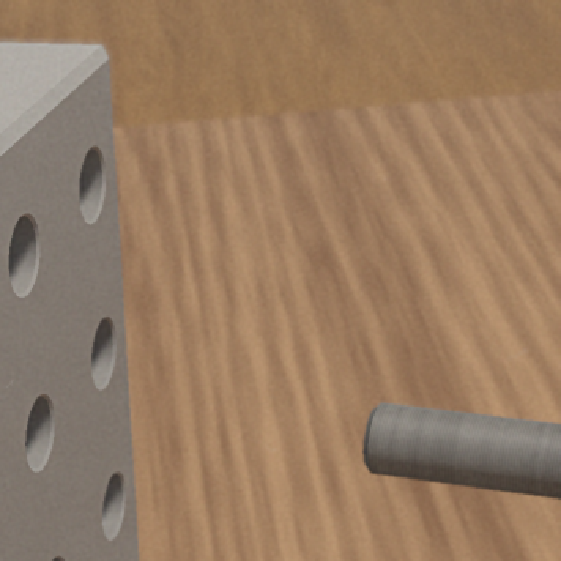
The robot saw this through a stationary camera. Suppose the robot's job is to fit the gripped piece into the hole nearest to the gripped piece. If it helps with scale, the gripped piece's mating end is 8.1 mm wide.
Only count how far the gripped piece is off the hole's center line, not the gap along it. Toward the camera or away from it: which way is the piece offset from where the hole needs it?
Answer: Toward
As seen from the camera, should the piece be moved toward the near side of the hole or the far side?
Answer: far
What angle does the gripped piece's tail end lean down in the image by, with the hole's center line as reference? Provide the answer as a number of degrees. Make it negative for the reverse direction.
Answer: 1.4
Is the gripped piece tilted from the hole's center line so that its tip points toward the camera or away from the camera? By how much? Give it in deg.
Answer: away, 2.0°
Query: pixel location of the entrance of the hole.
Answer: [40, 433]
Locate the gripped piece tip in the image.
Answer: [370, 437]
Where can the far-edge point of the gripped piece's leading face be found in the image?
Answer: [377, 438]
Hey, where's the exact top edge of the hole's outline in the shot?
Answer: [44, 396]
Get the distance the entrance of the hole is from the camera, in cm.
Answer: 22.9 cm
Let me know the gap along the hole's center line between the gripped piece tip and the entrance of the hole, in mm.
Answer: 40.3 mm
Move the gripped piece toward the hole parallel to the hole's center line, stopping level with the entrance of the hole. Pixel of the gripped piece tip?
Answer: [38, 403]
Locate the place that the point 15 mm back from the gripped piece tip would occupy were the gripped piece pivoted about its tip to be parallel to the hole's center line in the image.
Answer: [506, 451]
